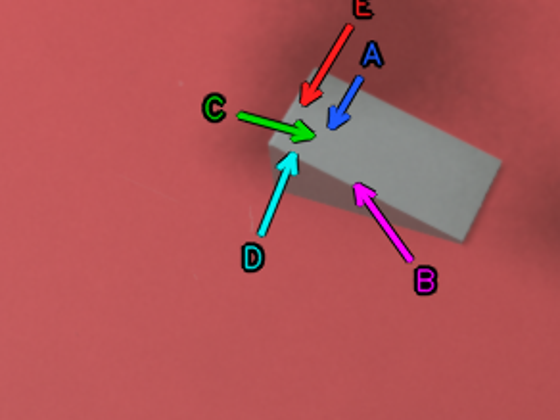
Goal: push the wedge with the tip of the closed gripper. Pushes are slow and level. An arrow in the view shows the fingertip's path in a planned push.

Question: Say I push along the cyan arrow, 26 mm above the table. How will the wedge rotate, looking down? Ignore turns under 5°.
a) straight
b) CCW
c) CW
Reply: c
